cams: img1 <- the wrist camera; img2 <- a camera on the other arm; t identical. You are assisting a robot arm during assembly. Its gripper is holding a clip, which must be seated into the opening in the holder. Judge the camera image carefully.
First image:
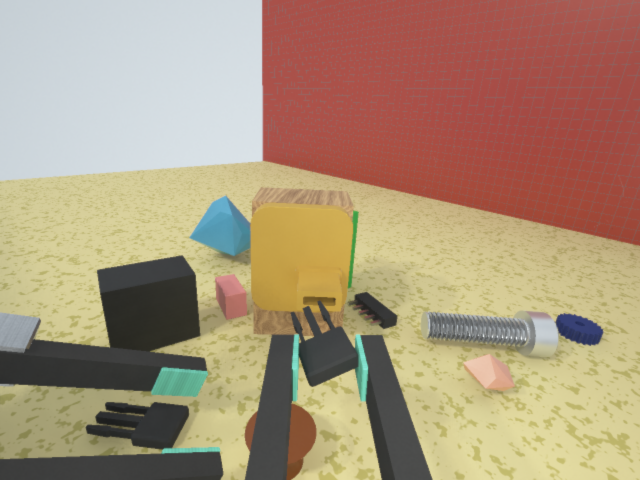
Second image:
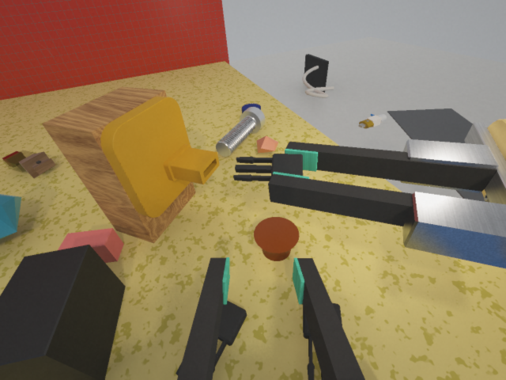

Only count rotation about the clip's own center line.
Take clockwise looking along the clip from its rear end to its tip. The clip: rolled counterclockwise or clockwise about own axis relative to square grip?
counterclockwise
